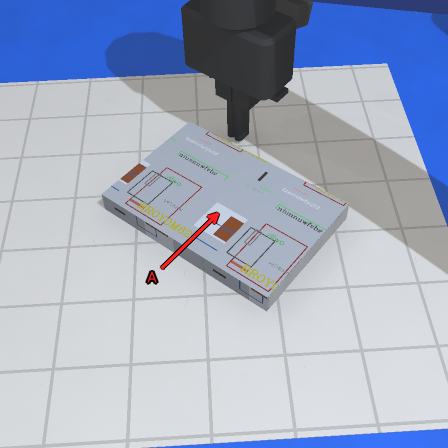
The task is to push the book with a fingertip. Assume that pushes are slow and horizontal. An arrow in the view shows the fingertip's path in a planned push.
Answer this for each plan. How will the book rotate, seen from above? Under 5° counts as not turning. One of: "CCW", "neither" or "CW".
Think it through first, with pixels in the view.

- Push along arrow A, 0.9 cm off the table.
Center of mass: [224, 206]
Path: [162, 267] to [217, 214]
The line of the push goes through the center of mass.
That leaves almost no lever to turn it.
Answer: neither
